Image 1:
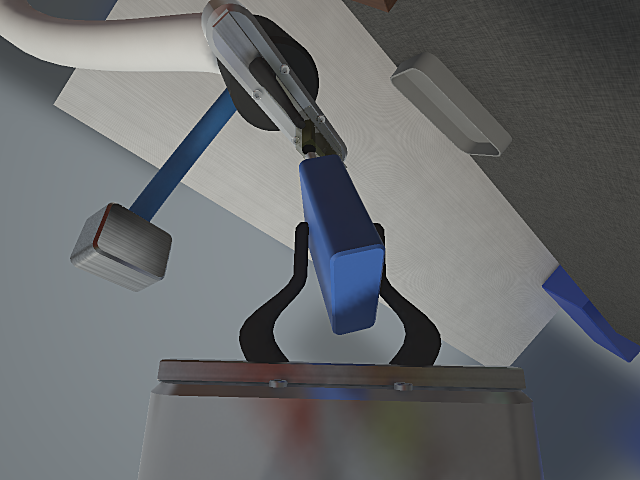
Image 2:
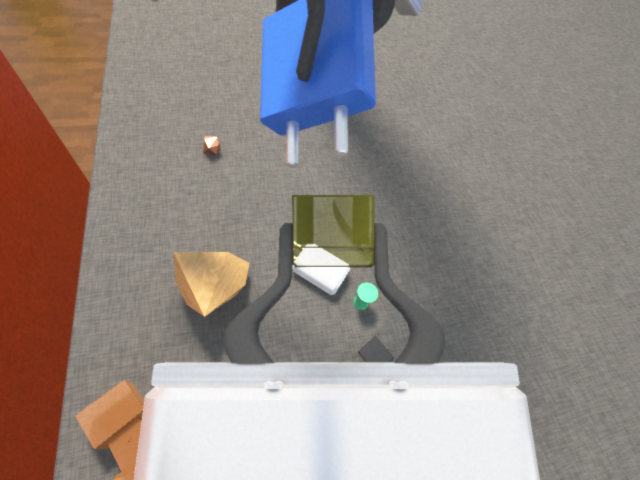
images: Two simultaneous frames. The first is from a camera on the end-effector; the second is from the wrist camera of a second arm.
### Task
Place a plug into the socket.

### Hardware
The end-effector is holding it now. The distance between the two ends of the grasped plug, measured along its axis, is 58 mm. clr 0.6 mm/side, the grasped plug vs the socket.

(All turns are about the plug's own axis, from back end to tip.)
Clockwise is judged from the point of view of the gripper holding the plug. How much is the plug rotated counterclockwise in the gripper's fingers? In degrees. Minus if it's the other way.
+3

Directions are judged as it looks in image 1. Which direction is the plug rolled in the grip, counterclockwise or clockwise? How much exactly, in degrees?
3° counterclockwise

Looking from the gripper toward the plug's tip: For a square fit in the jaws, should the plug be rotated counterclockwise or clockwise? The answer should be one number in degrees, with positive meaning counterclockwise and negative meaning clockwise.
-3

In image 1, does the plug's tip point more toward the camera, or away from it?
away
